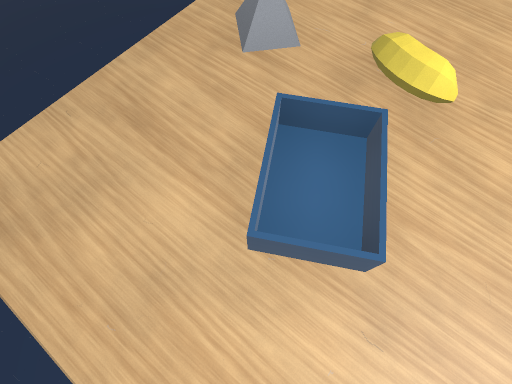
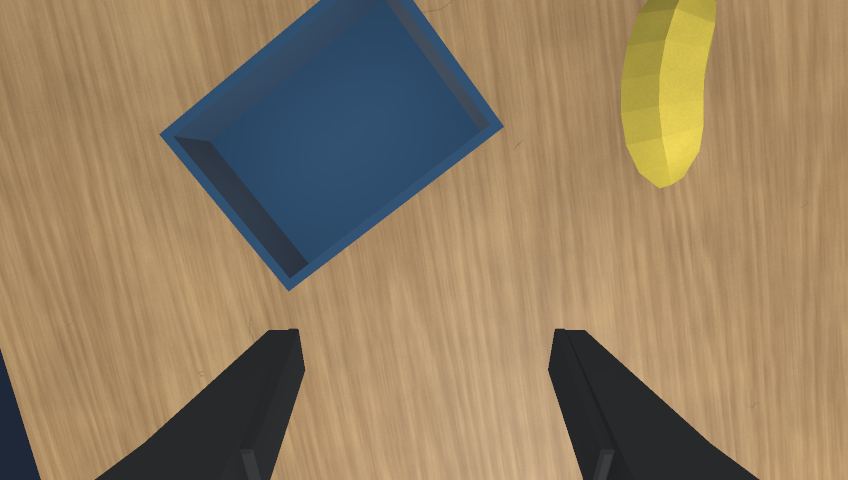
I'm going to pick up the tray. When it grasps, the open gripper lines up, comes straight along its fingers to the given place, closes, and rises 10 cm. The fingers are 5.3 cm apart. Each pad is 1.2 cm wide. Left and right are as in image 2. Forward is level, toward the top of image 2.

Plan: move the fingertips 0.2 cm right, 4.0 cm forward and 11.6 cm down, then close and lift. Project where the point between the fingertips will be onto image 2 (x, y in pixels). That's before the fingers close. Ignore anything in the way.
[430, 165]

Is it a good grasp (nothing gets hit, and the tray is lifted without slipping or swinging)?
Yes.

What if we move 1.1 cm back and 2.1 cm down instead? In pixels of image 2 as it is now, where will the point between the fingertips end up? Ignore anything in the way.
[427, 357]

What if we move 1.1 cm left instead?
[376, 348]

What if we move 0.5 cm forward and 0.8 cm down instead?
[426, 312]

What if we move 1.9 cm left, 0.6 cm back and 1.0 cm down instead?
[344, 357]
